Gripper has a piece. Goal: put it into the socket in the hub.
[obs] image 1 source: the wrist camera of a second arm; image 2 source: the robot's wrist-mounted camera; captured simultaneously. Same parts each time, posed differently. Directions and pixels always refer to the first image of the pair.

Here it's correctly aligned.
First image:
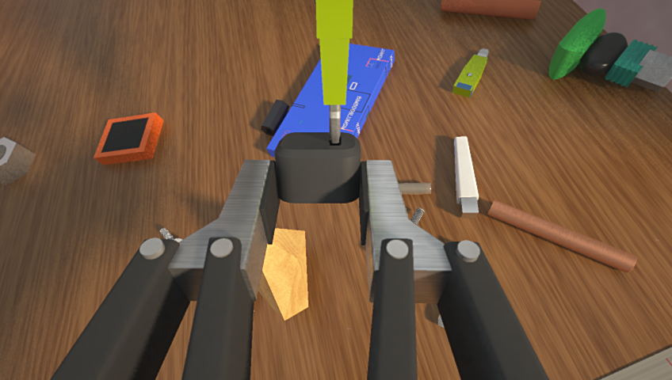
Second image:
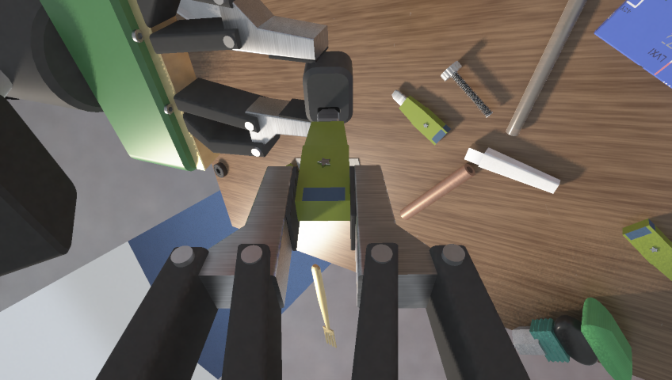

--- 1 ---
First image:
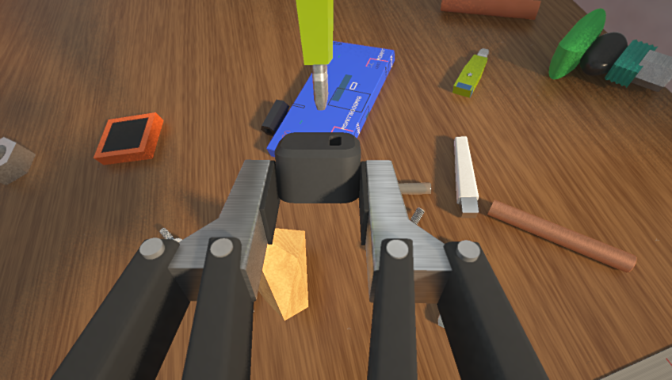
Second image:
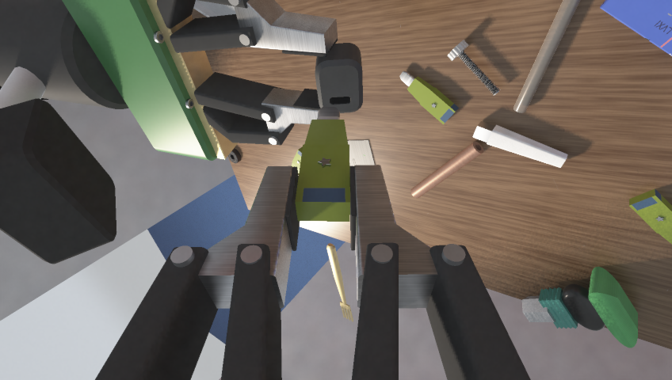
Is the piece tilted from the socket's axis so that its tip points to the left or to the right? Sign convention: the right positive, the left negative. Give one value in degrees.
2

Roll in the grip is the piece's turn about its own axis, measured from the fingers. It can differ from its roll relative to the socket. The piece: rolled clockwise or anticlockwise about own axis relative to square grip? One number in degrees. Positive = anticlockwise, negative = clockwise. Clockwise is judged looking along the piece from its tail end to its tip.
-1

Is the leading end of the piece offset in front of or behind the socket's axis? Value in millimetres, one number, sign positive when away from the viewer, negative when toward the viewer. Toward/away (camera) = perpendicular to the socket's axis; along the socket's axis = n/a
-4

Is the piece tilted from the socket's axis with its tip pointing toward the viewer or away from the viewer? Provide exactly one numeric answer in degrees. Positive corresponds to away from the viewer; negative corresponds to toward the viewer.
0
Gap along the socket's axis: 11 mm

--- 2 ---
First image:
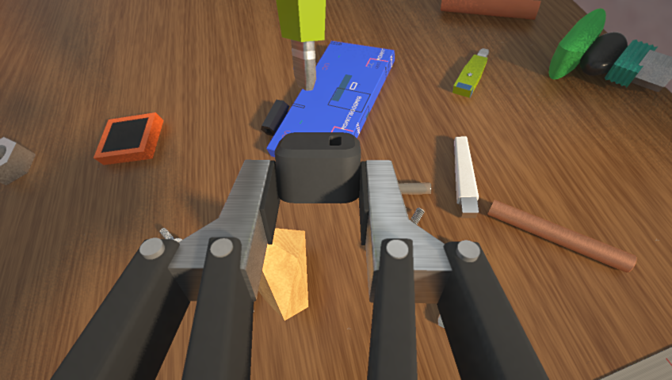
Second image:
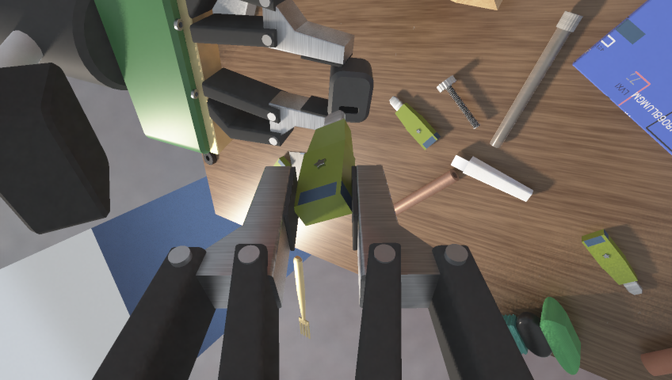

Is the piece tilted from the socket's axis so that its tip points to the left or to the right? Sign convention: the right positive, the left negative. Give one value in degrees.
2

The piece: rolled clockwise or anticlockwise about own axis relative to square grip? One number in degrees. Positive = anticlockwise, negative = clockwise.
24

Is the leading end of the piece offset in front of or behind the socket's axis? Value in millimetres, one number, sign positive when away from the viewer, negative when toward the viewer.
-6

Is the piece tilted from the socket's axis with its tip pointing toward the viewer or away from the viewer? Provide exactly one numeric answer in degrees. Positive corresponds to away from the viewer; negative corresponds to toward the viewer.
3
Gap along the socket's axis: 16 mm
